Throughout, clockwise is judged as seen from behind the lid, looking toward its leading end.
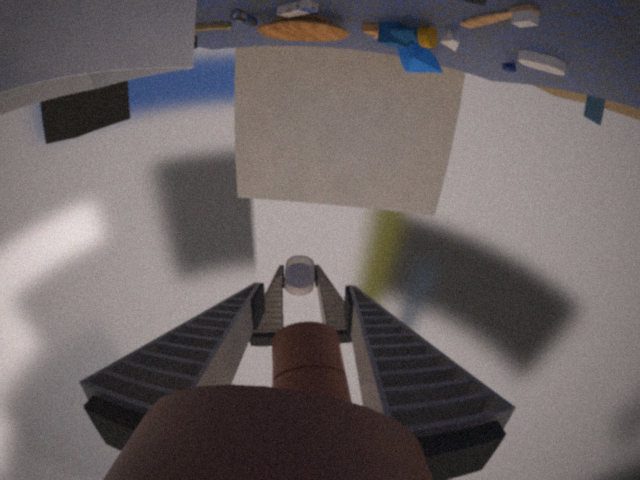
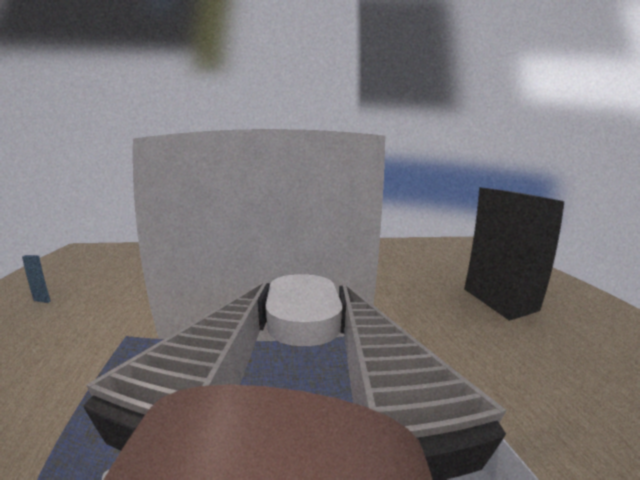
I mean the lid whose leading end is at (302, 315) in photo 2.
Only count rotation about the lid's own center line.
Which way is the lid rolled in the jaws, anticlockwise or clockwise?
anticlockwise
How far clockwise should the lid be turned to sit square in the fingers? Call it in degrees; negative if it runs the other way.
6
